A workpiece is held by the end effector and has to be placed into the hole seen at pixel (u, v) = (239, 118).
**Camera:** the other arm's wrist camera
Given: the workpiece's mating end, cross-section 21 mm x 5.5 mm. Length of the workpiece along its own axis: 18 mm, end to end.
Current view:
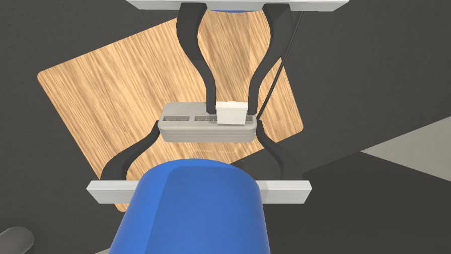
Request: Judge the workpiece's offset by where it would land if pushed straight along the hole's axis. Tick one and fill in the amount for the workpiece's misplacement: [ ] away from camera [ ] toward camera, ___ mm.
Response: Toward camera, 7 mm
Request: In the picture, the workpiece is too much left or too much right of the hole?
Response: Too much left
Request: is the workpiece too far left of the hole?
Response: yes
